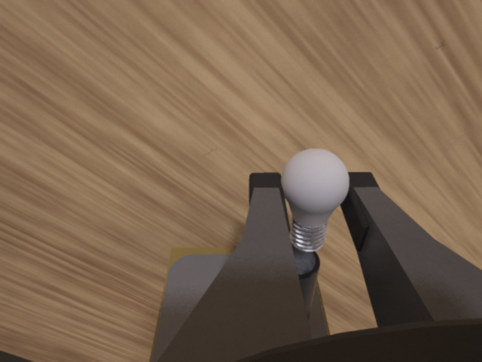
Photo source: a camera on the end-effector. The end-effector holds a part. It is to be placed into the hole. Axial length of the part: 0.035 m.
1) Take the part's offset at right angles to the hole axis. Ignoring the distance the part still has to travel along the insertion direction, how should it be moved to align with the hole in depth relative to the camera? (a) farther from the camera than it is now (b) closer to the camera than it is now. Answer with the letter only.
b
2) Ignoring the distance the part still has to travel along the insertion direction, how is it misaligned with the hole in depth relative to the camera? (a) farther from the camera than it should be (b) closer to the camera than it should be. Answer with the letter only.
a
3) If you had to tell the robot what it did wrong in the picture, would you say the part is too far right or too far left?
I'd say it's too far right.
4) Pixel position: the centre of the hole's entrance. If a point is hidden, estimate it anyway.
(296, 258)
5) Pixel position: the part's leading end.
(306, 240)
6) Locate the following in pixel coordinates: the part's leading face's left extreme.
(290, 237)
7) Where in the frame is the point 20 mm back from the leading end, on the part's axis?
(312, 194)
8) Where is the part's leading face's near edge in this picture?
(305, 252)
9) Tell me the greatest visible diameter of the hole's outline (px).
39
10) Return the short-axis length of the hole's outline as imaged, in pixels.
29
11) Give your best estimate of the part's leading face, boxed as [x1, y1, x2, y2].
[290, 229, 323, 252]
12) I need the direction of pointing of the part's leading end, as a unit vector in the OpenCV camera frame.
[0.02, 0.82, 0.58]
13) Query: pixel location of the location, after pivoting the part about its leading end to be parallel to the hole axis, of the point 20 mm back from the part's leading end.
(314, 196)
